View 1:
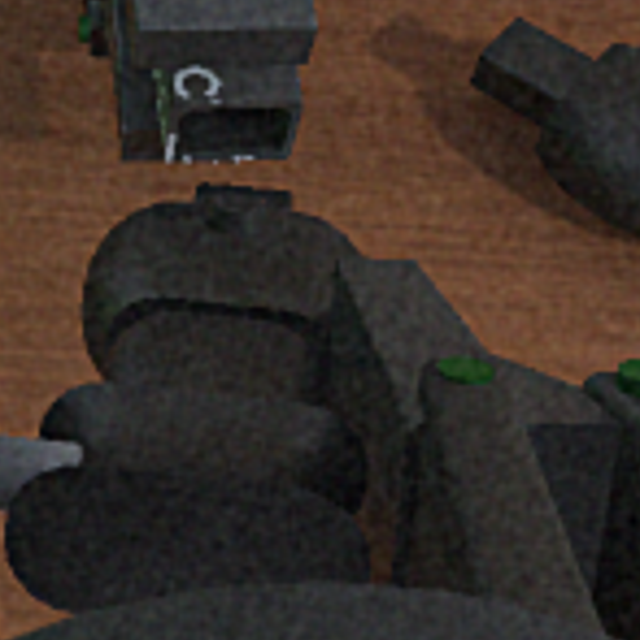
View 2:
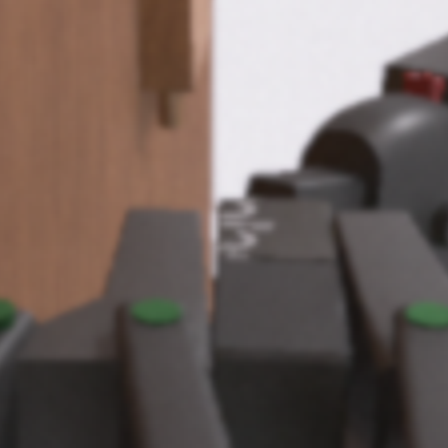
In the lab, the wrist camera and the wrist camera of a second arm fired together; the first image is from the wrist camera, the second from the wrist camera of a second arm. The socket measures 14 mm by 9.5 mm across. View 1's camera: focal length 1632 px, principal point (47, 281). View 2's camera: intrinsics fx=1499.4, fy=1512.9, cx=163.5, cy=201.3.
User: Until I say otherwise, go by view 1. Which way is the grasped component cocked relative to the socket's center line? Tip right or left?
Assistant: Right
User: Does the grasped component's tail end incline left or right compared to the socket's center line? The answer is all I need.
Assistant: Left
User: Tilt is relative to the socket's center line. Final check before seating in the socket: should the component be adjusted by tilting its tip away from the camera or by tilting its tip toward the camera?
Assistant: It should be adjusted by tilting its tip 38.0° toward the camera.
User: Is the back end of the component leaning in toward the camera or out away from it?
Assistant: toward
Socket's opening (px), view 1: (232, 132)
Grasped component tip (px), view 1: (243, 214)
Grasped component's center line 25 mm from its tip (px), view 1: (231, 283)
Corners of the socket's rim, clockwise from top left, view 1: (184, 112), (289, 110), (278, 152), (177, 154)
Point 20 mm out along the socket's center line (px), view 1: (249, 255)
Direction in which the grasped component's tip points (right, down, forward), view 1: [0.17, -0.37, 0.92]
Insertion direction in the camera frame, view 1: [-0.05, -0.85, 0.53]
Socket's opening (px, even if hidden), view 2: (270, 269)
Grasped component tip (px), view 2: (266, 227)
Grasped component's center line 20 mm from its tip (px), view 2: (348, 216)
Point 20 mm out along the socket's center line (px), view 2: (268, 207)
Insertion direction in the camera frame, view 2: [-0.05, 0.36, -0.93]
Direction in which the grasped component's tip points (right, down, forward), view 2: [-0.62, 0.06, -0.78]
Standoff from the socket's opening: 13.2 mm
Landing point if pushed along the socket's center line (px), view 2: (267, 269)
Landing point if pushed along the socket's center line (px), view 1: (232, 134)
